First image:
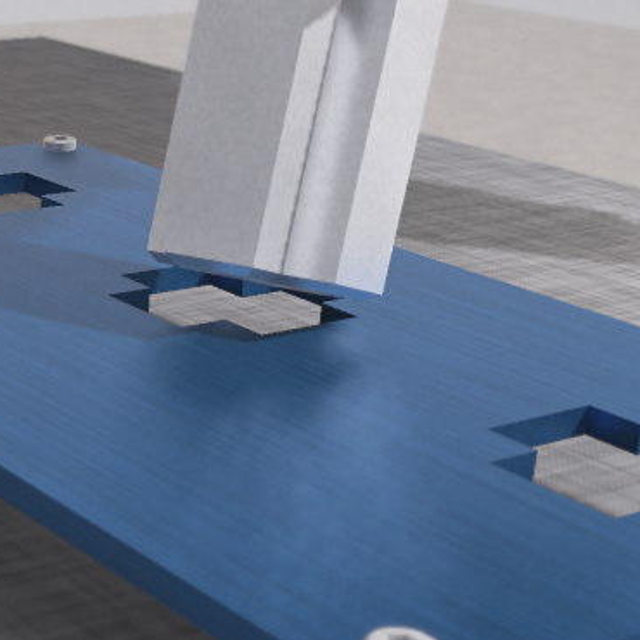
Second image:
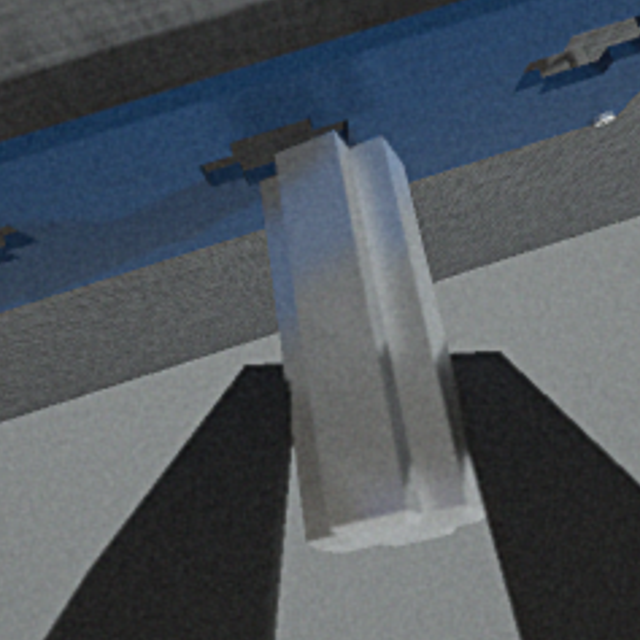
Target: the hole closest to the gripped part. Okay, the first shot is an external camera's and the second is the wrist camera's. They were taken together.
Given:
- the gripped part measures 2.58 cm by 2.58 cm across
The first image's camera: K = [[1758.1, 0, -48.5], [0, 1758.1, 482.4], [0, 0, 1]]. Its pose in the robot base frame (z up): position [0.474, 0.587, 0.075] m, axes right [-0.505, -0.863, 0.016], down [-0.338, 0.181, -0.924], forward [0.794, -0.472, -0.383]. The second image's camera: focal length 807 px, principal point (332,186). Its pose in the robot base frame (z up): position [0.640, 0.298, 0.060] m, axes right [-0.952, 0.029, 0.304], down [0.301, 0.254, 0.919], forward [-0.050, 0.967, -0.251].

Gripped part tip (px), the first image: (260,281)
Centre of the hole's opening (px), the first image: (234,295)
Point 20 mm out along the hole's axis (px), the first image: (247,137)
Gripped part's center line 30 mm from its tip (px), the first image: (314,30)
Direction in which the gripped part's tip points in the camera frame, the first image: [-0.19, 0.97, 0.13]
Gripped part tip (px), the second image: (331,168)
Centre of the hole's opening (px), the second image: (276,154)
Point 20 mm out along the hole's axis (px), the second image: (307,252)
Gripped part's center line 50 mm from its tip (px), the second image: (378,420)
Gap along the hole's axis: 0.5 cm
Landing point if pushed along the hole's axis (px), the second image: (324,146)
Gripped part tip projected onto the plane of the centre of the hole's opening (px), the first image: (257,319)
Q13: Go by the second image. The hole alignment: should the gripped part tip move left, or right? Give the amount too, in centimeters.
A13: Left, 0.9 cm
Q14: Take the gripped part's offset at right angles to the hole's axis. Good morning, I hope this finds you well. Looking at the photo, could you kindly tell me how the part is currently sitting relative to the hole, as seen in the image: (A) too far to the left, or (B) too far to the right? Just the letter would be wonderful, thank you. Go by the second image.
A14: B
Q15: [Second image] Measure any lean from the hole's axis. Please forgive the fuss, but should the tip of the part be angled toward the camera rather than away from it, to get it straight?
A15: Yes
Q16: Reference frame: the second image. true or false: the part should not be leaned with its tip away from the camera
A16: true
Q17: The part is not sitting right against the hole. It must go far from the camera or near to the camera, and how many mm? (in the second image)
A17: Near to the camera, by 4 mm.
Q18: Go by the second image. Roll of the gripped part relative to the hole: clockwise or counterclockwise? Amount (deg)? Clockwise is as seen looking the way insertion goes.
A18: Counterclockwise, 18°
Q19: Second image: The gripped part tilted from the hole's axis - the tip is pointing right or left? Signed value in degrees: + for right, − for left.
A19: +7
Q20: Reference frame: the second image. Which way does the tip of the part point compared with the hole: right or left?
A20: Right
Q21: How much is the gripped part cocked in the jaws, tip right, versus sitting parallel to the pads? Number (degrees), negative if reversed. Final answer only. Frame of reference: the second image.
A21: -6
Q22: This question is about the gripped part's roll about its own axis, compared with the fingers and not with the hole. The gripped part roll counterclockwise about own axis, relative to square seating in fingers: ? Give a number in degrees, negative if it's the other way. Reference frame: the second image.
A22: +21
